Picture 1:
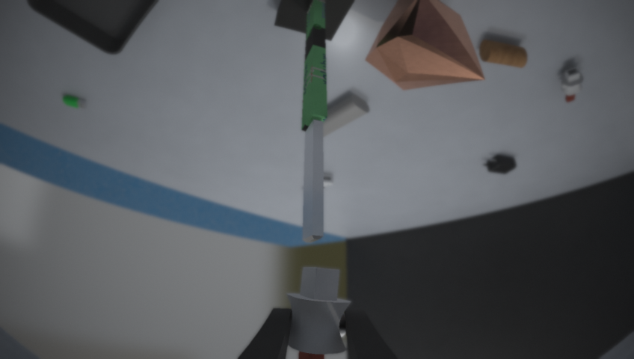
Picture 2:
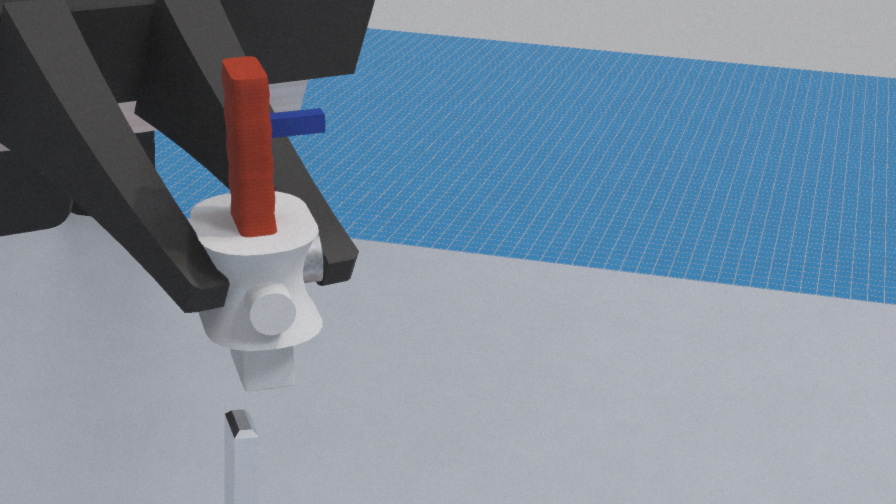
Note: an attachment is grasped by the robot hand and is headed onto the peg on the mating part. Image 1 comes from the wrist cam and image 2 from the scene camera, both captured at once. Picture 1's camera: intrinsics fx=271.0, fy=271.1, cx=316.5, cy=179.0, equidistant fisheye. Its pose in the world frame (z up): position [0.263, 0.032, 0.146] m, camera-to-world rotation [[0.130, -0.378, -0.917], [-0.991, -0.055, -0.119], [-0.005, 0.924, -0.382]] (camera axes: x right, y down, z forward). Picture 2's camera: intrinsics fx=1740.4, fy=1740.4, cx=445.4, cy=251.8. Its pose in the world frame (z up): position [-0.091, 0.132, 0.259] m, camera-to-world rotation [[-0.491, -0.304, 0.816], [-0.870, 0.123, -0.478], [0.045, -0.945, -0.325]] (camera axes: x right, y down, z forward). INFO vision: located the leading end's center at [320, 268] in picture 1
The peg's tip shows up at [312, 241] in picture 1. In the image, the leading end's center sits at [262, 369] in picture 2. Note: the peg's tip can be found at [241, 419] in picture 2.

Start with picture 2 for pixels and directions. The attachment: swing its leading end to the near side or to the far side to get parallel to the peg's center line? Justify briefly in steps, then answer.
Leading end at [262, 369]
50 mm back along its center line: [245, 96]
If it were straight, that would be at [265, 89]
The difference has a component of 5.7 px to the near side
At about 1.48 px/mm, that's 5.7 / 1.48 = 3.9 mm
Its tail end leans asin(3.9 / 50) = 4° that way, so its leading end points to the far side
Answer: near side

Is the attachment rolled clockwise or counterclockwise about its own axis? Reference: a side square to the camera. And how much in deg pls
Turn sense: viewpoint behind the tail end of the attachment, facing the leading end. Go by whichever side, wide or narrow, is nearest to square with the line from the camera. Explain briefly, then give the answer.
Across its leading end, its midline runs from [237, 373] to [287, 366]
Square to the camera, that would run from [237, 371] to [287, 368]
So it's rolled about 9° counterclockwise
Answer: counterclockwise, 9 deg

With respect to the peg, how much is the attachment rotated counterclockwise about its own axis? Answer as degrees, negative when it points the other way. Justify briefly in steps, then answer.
Across its leading end, its midline runs from [237, 373] to [287, 366]
Matched to the peg, that would run from [237, 373] to [287, 366]
So it's rolled about 0°
Answer: 0

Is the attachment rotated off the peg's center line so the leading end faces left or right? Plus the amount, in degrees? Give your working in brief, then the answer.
Leading end at [262, 369]
50 mm back along its center line: [245, 96]
If it were straight, that would be at [265, 89]
The difference has a component of 19.6 px left
At about 6.15 px/mm, that's 19.6 / 6.15 = 3.2 mm
Its tail end leans asin(3.2 / 50) = 4° that way, so its leading end points right
Answer: right, 4 deg

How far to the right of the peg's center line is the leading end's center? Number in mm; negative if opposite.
3.5

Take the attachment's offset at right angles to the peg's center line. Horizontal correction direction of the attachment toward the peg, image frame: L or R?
L

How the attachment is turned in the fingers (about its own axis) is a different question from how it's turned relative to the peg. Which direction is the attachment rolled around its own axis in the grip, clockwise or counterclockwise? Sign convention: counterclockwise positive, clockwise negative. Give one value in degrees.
-21

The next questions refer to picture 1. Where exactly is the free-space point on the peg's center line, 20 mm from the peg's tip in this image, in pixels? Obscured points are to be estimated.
[312, 296]

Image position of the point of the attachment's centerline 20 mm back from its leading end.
[314, 322]

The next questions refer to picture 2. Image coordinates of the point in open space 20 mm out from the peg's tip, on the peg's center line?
[242, 313]

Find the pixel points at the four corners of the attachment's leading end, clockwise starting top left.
[230, 354], [279, 347], [295, 386], [244, 393]

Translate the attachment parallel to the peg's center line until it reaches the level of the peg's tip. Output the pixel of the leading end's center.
[261, 420]

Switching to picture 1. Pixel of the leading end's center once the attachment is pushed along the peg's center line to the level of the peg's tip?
[320, 242]

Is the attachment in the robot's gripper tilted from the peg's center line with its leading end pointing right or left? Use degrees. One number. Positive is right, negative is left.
5
